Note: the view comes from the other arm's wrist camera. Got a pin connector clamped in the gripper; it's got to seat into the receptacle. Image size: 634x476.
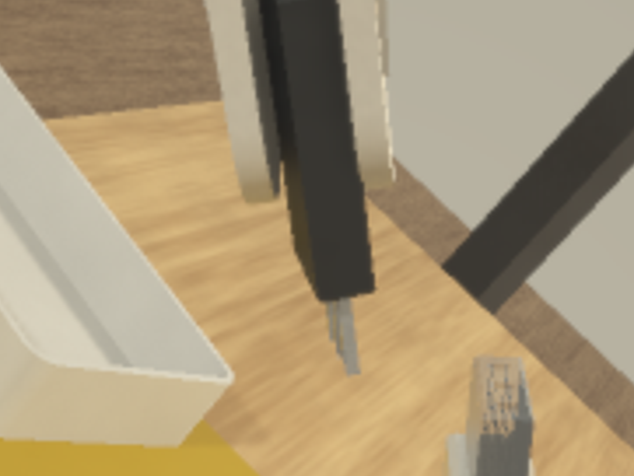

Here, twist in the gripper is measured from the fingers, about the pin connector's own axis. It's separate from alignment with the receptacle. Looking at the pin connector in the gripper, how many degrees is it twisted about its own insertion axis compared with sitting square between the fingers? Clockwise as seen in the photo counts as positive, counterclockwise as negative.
-11°

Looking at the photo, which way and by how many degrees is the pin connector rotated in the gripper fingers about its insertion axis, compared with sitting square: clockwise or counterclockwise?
counterclockwise, 11°

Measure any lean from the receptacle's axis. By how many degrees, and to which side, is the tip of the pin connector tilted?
9° to the right

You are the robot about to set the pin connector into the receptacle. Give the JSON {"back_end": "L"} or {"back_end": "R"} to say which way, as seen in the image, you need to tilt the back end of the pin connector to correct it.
{"back_end": "R"}

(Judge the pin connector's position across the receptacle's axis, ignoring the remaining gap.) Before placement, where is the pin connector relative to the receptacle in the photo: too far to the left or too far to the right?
It's too far to the left.

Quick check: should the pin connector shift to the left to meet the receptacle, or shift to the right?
It should shift to the right.

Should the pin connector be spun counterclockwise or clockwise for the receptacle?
Clockwise
